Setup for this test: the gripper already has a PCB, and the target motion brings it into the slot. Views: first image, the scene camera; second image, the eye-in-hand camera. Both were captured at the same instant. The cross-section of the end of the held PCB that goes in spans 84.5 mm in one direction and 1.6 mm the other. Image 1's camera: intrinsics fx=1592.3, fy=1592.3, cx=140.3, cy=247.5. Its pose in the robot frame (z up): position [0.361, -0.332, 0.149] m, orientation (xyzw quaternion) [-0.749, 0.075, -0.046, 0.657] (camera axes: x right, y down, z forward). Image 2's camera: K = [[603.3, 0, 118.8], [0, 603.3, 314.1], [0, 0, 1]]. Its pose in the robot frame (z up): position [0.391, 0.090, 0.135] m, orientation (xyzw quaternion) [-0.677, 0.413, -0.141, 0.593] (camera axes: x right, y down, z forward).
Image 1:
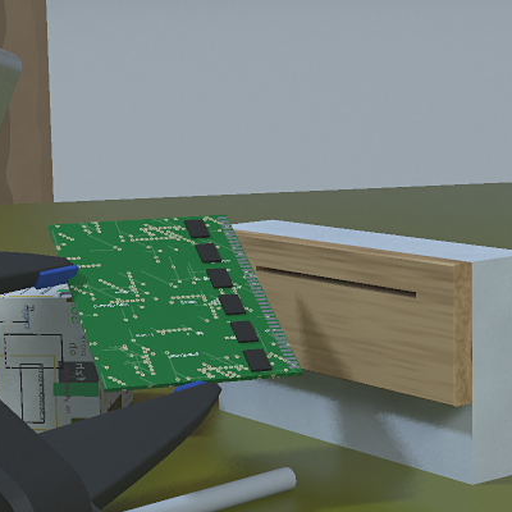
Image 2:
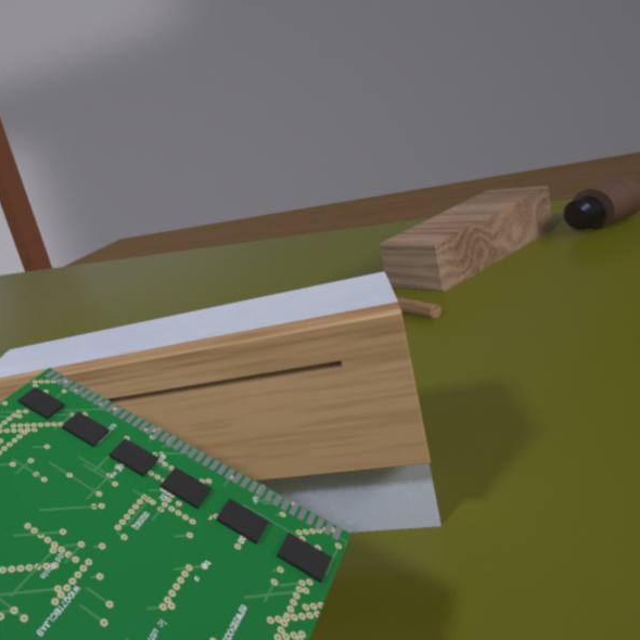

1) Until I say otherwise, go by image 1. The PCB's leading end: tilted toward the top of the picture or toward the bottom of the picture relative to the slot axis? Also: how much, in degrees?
Down, 4 degrees

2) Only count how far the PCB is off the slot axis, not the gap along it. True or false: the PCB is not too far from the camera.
True

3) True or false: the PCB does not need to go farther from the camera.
False

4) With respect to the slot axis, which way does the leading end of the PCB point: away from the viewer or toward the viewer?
Toward

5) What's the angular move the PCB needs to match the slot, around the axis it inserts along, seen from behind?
30 degrees counterclockwise

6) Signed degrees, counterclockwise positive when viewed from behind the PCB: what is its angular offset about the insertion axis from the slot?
-30
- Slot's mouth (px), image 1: [331, 281]
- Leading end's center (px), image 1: [262, 290]
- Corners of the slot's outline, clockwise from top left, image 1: [258, 265], [413, 291], [413, 298], [258, 271]
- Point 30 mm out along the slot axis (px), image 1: [263, 290]
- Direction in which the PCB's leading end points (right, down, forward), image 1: [0.96, -0.06, 0.26]
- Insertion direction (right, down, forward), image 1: [0.83, -0.10, 0.55]
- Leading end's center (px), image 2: [182, 443]
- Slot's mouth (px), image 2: [193, 388]
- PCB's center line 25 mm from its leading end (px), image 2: [128, 505]
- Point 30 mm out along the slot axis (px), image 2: [174, 441]
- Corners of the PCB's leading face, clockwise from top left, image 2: [55, 370], [342, 528], [339, 532], [55, 374]
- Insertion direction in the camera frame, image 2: [0.27, -0.34, 0.90]
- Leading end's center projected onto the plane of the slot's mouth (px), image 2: [202, 383]
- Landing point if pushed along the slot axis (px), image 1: [336, 279]

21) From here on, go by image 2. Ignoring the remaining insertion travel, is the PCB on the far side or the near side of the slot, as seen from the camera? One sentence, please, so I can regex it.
It is on the near side.

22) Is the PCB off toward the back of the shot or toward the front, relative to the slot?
Toward the front
